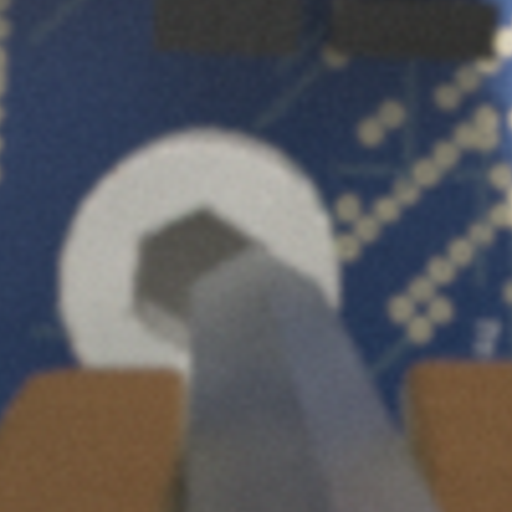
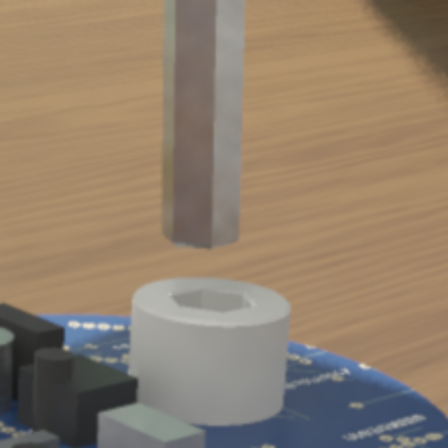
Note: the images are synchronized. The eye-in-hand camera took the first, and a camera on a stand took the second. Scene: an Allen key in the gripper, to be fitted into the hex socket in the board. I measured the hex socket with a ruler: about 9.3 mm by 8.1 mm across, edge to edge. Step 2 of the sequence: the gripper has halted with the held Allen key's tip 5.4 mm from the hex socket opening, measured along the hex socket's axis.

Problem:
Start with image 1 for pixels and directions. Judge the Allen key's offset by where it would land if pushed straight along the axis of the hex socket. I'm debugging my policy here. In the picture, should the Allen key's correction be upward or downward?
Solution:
Upward

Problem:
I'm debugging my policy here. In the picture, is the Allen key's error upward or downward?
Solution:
Downward

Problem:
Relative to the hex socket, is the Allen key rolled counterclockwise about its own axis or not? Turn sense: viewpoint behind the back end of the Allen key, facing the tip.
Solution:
Yes

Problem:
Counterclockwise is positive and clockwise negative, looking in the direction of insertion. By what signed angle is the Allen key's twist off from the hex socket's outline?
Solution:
+3°

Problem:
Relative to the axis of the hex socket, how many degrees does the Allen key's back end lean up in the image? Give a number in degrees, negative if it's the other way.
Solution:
+1

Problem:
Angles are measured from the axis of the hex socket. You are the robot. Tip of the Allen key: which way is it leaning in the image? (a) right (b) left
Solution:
b

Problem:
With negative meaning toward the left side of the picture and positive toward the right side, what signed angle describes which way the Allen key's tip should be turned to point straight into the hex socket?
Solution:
+2°

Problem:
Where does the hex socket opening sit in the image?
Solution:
(199, 284)

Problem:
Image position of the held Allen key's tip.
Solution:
(255, 318)

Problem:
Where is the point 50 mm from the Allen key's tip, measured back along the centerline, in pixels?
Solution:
(290, 484)

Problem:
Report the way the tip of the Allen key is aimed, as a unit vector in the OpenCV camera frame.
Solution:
[-0.06, 0.13, 0.99]

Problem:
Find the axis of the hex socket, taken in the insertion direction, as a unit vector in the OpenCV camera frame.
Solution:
[-0.02, 0.11, 0.99]

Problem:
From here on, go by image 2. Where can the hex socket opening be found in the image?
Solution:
(212, 298)

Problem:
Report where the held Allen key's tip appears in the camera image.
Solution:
(200, 240)

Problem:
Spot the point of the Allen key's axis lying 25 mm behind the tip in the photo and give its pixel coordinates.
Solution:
(204, 4)

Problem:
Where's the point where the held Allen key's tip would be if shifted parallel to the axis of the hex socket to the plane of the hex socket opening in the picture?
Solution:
(196, 289)

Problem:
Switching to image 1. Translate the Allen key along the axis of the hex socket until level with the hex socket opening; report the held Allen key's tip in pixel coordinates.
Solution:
(256, 305)
